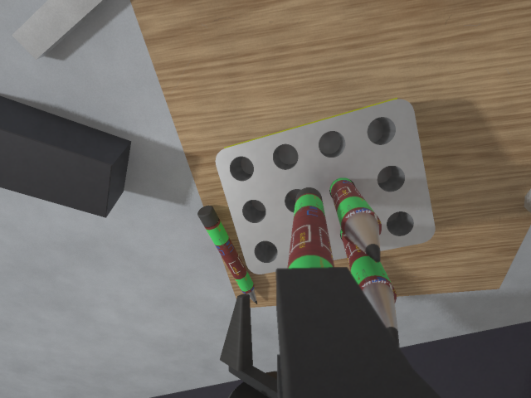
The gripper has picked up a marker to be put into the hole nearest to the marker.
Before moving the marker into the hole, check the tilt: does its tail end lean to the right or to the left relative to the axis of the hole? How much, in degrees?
Right, 1°
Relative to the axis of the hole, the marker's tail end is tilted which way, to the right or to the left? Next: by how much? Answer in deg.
Right, 1°
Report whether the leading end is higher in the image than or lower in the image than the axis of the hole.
Higher
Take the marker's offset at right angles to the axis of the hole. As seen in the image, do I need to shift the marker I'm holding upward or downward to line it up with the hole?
downward
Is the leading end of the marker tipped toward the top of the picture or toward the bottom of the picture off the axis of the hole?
Up
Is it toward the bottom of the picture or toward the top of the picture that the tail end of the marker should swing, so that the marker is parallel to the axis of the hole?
Up
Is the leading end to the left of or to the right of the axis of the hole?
Right
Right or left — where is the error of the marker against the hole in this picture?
Right
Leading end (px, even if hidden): (308, 199)
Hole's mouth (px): (297, 201)
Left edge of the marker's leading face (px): (297, 199)
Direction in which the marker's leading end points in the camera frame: [0.13, -0.28, 0.95]
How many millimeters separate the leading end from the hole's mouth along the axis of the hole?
Hard to tell when looking along the axis: roughly 5 to 25 mm. A side view would help.
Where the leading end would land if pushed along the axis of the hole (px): (309, 192)
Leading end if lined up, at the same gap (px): (295, 209)
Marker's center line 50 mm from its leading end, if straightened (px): (307, 227)
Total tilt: 4°
